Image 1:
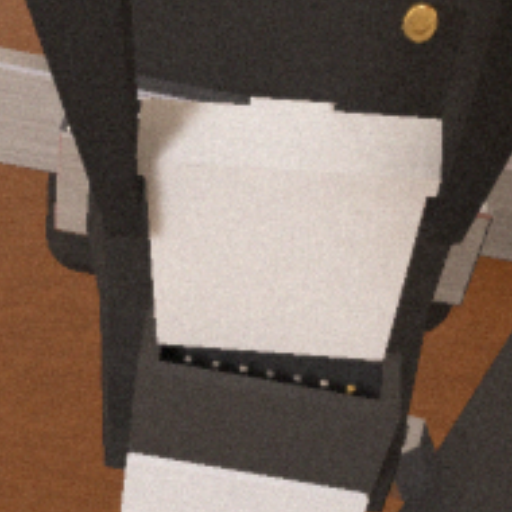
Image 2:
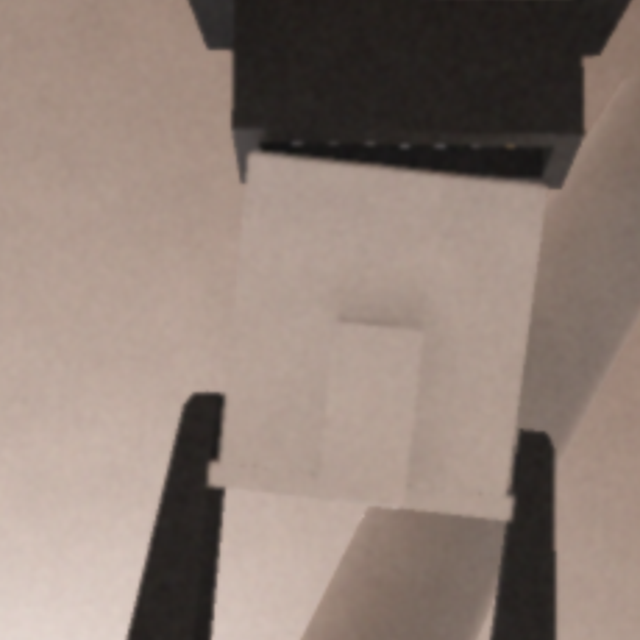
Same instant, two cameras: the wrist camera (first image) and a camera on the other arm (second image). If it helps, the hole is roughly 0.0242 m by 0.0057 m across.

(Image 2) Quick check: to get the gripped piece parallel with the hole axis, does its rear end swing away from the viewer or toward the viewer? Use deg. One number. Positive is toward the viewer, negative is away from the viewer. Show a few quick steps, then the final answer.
If it were straight, the gripped piece would be seen about 64° from end-on
It's seen about 81° from end-on
Its rear end leans 81 - 64 = 17° away from the viewer, so its leading end points toward the viewer
So: 17
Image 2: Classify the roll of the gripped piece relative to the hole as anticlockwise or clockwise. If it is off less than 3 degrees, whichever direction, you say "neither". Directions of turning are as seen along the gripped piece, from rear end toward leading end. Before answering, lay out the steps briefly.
Across its leading end, its midline runs from (253, 156) to (544, 189)
Matched to the hole, that would run from (252, 155) to (543, 190)
So it's rolled about 2° anticlockwise
So: neither
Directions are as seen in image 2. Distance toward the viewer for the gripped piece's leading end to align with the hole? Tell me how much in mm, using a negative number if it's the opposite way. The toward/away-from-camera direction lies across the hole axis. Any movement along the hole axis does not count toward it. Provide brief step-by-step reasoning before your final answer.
Image 2: leading end at (398, 172), hole at (405, 160)
Image 1: leading end at (271, 330), hole at (272, 362)
Let g be the gap along the axis, d the offset away from image 2's camera, and s the offset to the right in image 2
s ≈ -0.6 mm
In image 2 it looks 1.0 mm out along the axis: 0.9 g + 0.44 d = 1.0
In image 1 it looks 3.1 mm out along the axis: 0.77 g - 0.63 d + 0.1 s = 3.1
Solving: g = 2.2 mm, d = -2.3 mm
So: -2.3
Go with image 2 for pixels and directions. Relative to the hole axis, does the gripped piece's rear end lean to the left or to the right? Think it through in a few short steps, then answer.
Leading end at (398, 172)
20 mm back along its center line: (370, 416)
If it were straight, that would be at (398, 410)
The difference has a component of 29.1 px to the left
At about 12.16 px/mm, that's 29.1 / 12.16 = 2.4 mm
Its rear end leans asin(2.4 / 20) = 7° that way, so its leading end points to the right
So: left
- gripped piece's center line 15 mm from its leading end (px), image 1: (280, 236)
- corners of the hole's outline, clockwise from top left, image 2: (258, 142), (554, 146), (542, 178), (262, 173)
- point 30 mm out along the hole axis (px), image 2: (405, 512)
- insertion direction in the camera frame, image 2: [0.00, -0.99, 0.13]
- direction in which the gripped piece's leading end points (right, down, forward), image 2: [0.11, -0.98, -0.16]
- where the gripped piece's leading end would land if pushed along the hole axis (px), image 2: (398, 147)
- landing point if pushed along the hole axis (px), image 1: (267, 347)
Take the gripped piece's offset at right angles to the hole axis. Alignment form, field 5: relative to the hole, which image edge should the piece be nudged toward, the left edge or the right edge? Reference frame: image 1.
Right edge
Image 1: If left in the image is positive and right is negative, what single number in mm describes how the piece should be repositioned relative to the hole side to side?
-0.9 mm
